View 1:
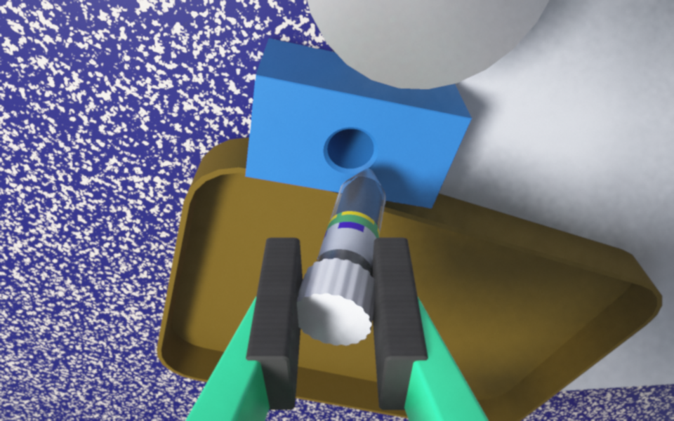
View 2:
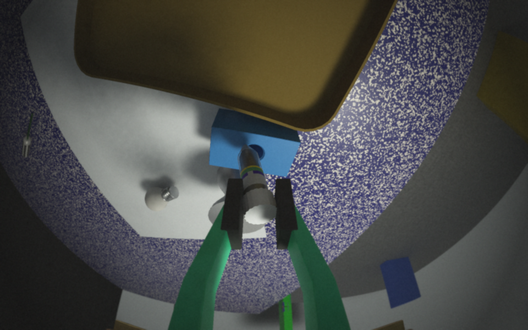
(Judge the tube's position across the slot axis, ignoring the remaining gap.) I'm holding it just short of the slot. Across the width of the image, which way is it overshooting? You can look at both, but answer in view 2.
To the left.
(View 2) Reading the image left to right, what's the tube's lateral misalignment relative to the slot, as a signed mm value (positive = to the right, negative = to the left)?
-7.0 mm
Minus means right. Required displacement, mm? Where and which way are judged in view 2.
-7.0 mm
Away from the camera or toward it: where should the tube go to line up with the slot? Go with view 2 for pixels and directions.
Away from it
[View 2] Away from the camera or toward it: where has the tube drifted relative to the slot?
Toward it
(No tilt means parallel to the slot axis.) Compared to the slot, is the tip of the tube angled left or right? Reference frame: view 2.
Left.
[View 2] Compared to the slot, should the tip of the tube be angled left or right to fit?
Right.
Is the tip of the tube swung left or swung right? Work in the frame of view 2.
It's swung left.
